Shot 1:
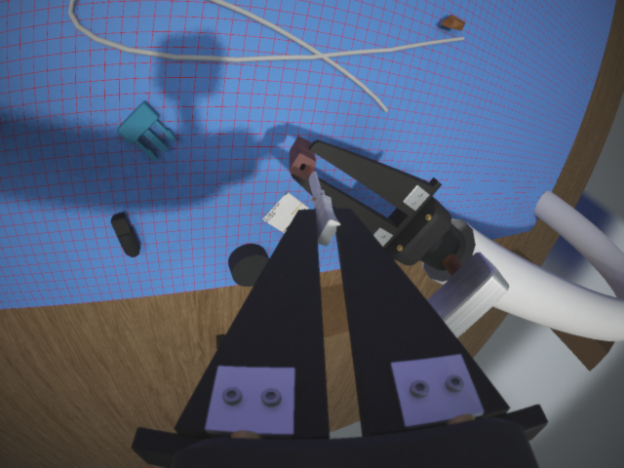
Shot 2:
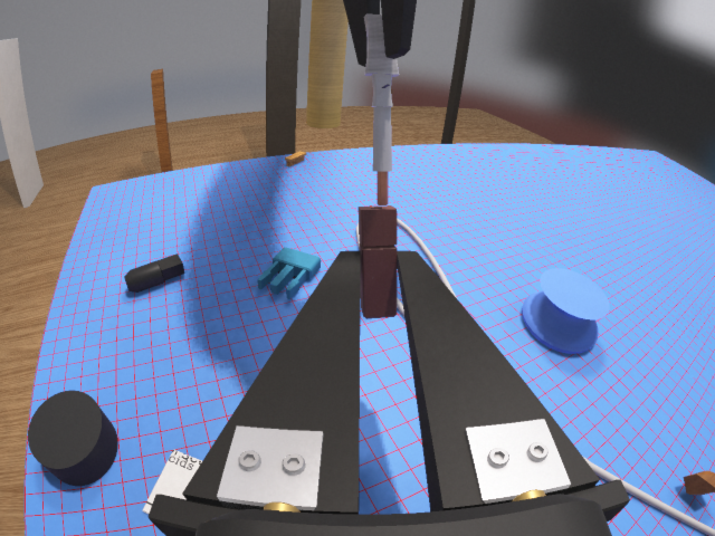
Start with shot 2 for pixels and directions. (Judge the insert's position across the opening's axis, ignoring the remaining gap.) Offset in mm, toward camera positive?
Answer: 4.0 mm

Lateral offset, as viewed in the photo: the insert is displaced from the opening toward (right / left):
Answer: Right

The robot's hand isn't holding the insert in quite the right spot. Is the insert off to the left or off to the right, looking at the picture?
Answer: It's off to the right.

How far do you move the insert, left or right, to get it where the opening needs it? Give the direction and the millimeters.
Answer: 2.1 mm left

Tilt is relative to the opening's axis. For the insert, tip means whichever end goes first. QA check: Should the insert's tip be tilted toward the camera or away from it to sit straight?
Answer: The tip should be tilted 2.7° toward the camera.
